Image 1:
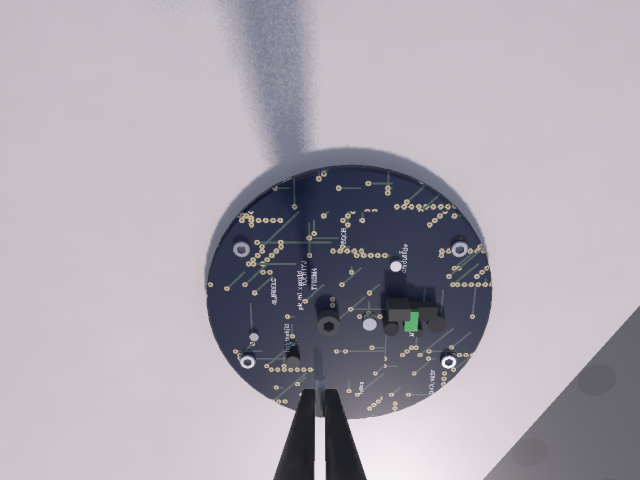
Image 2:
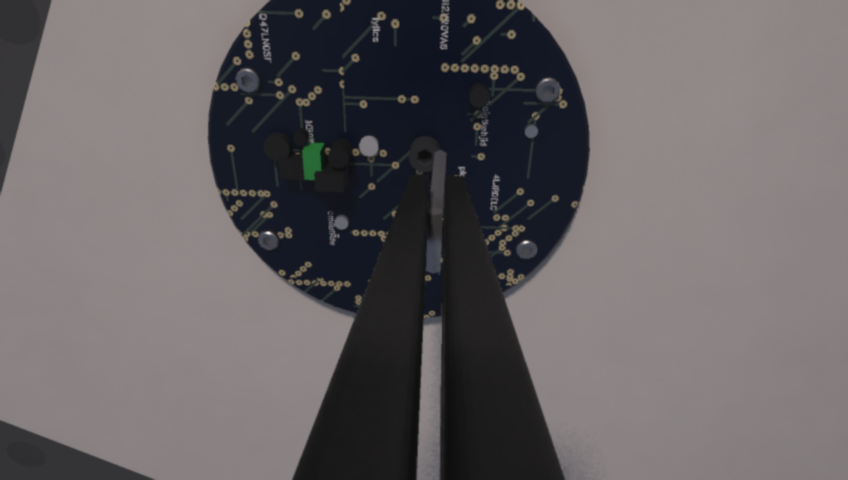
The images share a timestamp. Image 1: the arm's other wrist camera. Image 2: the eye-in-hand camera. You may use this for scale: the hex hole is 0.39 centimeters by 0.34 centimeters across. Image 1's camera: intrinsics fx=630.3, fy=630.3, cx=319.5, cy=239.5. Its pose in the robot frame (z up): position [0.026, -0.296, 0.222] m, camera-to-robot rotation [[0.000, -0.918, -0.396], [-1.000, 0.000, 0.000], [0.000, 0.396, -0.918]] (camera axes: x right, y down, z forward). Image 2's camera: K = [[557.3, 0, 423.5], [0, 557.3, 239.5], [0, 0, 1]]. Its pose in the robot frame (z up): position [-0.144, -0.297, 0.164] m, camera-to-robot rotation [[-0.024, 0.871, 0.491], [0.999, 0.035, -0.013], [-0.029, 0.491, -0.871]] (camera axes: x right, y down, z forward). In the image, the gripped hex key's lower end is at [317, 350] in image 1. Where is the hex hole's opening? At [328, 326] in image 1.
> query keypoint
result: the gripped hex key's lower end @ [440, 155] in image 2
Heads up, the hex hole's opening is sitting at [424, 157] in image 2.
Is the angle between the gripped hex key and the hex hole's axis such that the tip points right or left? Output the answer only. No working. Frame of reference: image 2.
right
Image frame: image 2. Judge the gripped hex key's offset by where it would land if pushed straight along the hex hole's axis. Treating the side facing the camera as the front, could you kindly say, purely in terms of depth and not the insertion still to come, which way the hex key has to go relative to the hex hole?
Toward the back
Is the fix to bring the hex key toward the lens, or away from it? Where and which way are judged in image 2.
Away from the lens, 4.1 mm.
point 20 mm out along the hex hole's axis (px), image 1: [329, 358]
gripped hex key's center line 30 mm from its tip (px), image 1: [320, 404]
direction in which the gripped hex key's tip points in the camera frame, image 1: [-0.03, -0.39, 0.92]
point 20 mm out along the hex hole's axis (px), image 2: [422, 189]
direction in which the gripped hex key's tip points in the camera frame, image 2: [0.06, -0.50, 0.87]
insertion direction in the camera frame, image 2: [0.03, -0.49, 0.87]
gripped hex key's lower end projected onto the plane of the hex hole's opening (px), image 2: [440, 143]
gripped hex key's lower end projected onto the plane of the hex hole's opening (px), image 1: [317, 336]
